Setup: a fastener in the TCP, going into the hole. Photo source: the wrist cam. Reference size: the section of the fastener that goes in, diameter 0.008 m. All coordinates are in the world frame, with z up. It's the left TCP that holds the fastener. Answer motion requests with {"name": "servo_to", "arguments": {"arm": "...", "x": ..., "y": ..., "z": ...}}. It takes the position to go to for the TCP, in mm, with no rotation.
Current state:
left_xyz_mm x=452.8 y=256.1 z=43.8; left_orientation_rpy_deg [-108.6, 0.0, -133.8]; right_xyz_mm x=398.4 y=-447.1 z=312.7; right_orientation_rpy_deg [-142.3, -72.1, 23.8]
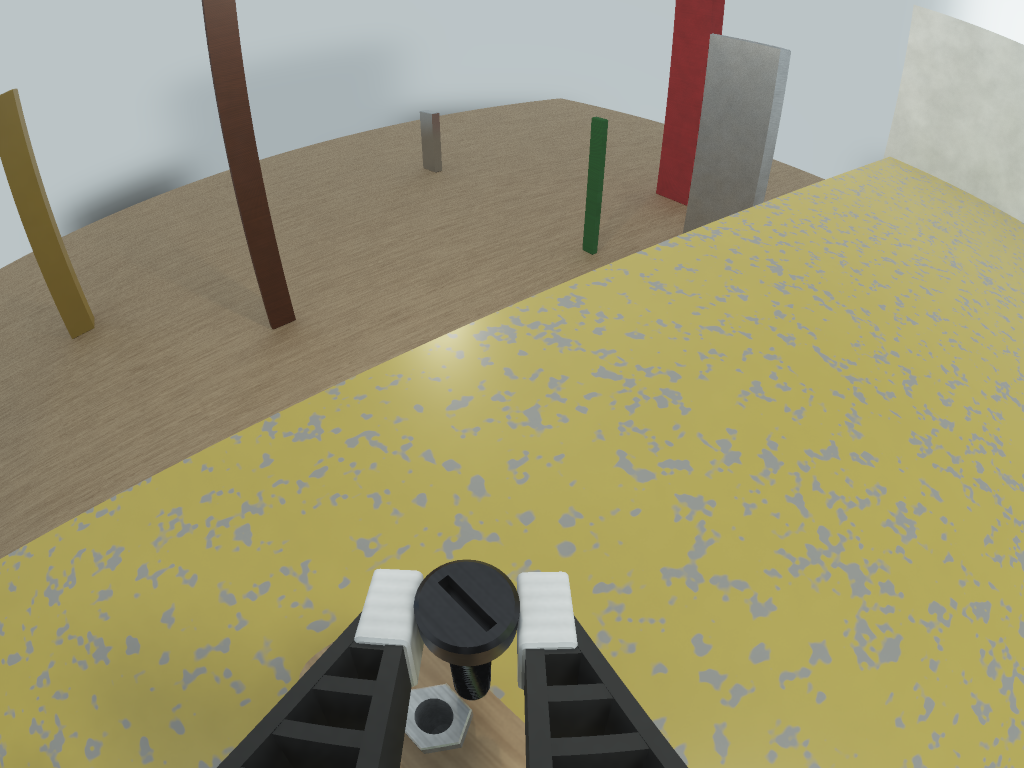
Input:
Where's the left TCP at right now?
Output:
x=452.8 y=256.1 z=43.8
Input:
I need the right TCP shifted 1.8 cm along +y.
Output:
{"name": "servo_to", "arguments": {"arm": "right", "x": 398.4, "y": -429.1, "z": 312.7}}
